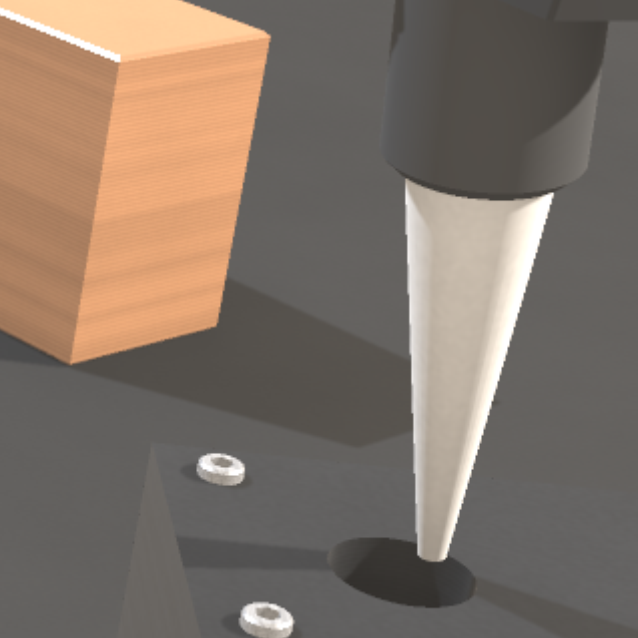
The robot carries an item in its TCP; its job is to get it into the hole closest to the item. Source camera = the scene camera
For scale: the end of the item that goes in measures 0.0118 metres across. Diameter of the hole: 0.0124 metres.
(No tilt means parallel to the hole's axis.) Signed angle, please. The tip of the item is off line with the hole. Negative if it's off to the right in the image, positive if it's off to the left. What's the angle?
-4.7°
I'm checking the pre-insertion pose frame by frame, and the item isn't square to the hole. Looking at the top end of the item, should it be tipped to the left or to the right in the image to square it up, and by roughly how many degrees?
To the right, about 4.7°
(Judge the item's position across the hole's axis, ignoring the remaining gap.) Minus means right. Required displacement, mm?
2.0 mm
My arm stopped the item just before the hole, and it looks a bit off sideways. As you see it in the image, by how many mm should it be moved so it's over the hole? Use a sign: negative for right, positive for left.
+2.0 mm
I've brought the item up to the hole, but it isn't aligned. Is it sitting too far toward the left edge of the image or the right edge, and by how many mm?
The right edge, 2.0 mm
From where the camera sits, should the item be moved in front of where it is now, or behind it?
in front
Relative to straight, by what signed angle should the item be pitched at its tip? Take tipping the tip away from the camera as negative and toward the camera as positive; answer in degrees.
+5.3°
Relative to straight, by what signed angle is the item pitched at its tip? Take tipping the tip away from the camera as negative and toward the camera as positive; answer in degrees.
-5.3°
